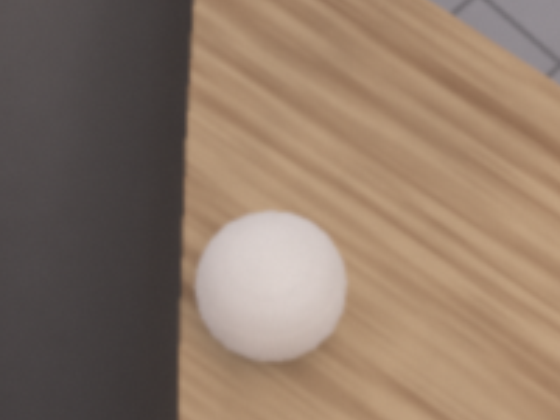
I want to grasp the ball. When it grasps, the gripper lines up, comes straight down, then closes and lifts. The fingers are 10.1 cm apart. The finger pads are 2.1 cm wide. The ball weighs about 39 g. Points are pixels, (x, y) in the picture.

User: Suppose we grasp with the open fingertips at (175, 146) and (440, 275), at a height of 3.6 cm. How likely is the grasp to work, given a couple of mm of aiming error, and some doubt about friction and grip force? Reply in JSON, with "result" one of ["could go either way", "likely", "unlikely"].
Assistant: {"result": "unlikely"}
